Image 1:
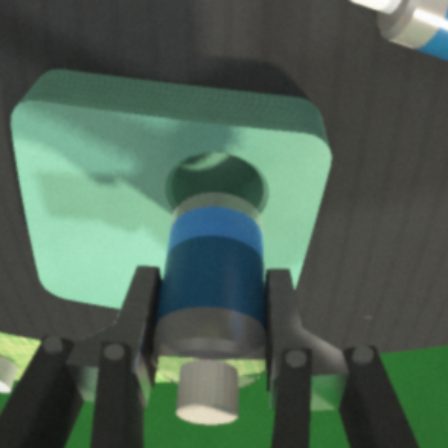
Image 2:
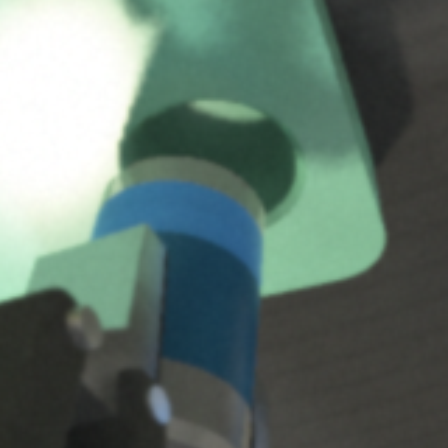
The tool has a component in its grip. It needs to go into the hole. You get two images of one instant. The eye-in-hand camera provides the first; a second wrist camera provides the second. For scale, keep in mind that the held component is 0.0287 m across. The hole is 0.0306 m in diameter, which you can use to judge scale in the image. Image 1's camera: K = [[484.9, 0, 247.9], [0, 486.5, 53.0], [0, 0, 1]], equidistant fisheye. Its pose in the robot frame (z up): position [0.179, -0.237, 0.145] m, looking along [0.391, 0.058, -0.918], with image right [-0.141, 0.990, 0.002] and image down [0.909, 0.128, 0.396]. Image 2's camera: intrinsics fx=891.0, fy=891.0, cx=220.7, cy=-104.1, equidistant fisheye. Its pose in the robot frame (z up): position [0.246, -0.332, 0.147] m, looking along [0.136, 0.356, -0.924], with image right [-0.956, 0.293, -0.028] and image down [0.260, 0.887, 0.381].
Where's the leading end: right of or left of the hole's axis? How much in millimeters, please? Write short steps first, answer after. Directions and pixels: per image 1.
Leading end at (217, 220), hole at (216, 193)
Gap along the axis ≈ 7.1 mm
Pushed straight in, it lands at (218, 206)
Its miss has a component of 2.3 px right
Scale that way ≈ 3.05 px/mm
Offset = 2.3 / 3.05 = 0.8 mm
Answer: 0.8 mm right

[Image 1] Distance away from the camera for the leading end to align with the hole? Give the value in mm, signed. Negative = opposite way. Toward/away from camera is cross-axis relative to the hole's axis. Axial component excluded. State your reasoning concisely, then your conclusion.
Image 1: leading end at (217, 220), hole at (216, 193)
Image 2: leading end at (183, 209), hole at (212, 174)
Let g be the gap along the axis, d the offset away from image 1's camera, and s the offset to the right in image 1
s ≈ 0.7 mm
In image 1 it looks 8.7 mm out along the axis: 0.64 g + 0.77 d = 8.7
In image 2 it looks -4.7 mm across the axis (right is positive): -0.92 d + 0.38 s = -4.7
Solving: g = 7.1 mm, d = 5.4 mm
Answer: -5.4

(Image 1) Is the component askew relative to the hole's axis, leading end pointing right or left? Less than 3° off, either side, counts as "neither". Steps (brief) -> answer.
Leading end at (217, 220)
50 mm back along its center line: (209, 359)
If it were straight, that would be at (208, 353)
The difference has a component of 2.1 px right
At about 4.06 px/mm, that's 2.1 / 4.06 = 0.5 mm
Its back end leans asin(0.5 / 50) = 1° that way, so its leading end points left
Answer: neither

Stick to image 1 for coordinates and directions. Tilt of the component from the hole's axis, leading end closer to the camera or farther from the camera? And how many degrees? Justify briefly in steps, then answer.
If it were straight, the component would be seen about 43° from end-on
It's seen about 47° from end-on
Its back end leans 47 - 43 = 4° farther from the camera, so its leading end points closer to the camera
Answer: 4° closer

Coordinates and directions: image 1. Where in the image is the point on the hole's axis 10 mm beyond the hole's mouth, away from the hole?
(215, 214)

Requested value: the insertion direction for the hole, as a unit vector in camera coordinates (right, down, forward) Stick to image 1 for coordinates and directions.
[0.00, -0.40, 0.92]

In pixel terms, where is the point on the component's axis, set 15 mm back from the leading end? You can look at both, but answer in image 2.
(172, 272)

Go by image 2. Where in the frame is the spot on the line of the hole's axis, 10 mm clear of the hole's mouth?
(210, 211)

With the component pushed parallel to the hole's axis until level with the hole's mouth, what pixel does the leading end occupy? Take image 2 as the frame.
(185, 183)
